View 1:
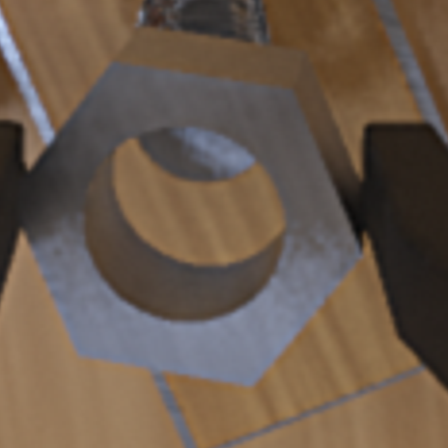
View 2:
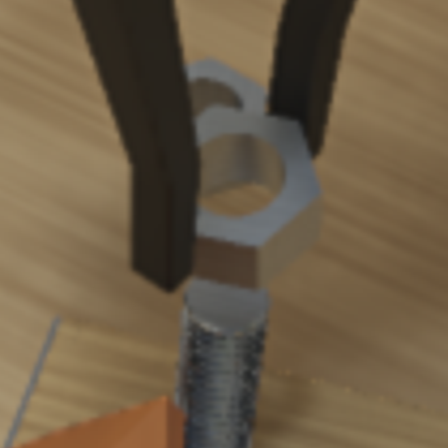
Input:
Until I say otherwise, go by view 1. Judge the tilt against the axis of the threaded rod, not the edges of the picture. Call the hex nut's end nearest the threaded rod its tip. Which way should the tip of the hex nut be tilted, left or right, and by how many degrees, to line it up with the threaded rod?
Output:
Left, 8 degrees
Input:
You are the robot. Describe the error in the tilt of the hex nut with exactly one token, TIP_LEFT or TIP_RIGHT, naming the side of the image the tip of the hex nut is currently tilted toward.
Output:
TIP_RIGHT
